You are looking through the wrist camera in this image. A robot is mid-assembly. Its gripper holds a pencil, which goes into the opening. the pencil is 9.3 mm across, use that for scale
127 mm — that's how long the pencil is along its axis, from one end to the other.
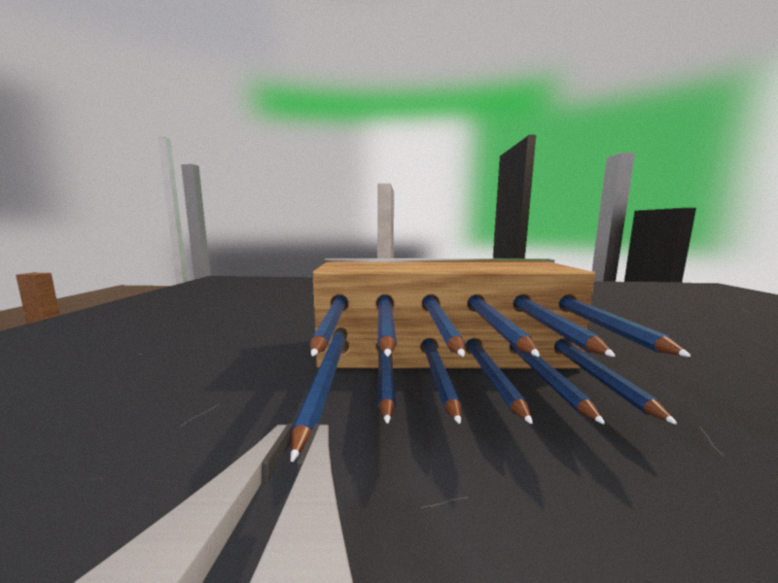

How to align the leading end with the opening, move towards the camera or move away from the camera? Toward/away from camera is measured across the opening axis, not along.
Away
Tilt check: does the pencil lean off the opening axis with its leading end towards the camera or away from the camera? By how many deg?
0 degrees
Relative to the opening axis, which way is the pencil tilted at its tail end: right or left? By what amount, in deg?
0 degrees
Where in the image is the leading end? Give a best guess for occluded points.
(341, 333)
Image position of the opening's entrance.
(340, 346)
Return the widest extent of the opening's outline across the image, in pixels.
17 px
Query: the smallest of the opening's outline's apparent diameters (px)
16 px
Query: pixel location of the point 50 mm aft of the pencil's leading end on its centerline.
(329, 362)
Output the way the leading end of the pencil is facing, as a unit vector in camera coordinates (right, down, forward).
[0.01, -0.20, 0.98]
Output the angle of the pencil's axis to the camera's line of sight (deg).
20 degrees
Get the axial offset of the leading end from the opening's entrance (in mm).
3 mm
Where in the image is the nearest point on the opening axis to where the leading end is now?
(340, 348)
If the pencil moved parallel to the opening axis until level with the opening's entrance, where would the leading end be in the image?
(341, 331)
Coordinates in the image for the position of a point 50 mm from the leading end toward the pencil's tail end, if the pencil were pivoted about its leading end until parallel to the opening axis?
(330, 362)
